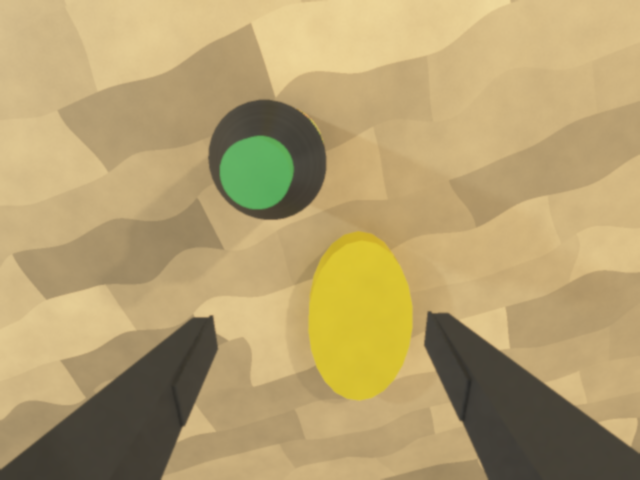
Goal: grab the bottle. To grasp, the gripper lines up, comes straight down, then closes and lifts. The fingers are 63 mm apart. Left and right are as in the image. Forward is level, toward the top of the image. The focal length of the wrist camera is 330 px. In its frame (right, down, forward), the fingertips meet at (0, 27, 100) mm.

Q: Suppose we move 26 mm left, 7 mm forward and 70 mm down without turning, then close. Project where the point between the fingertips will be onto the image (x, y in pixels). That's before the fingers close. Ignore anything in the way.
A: (266, 232)

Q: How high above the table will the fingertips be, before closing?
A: 97 mm

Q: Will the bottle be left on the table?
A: Yes
